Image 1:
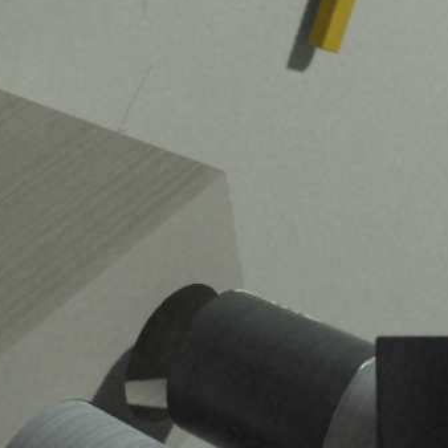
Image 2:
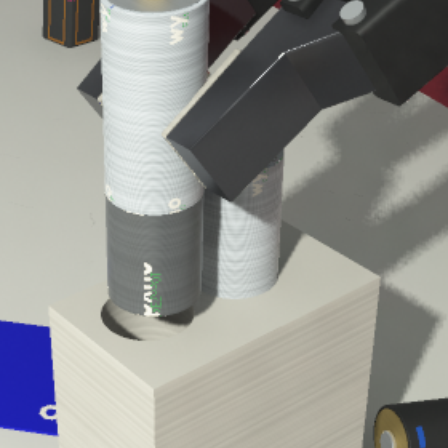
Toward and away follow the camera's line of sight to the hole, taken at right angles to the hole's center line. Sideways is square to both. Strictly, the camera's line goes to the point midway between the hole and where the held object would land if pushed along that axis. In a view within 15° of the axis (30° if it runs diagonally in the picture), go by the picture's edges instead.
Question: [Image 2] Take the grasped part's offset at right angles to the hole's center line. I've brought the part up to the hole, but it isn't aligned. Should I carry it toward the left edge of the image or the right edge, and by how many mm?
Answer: The left edge, 1.7 mm
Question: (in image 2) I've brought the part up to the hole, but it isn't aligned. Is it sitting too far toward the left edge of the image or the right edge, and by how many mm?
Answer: The right edge, 1.7 mm
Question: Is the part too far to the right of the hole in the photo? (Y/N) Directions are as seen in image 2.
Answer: Y
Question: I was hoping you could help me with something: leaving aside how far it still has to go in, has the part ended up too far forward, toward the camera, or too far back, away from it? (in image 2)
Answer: forward
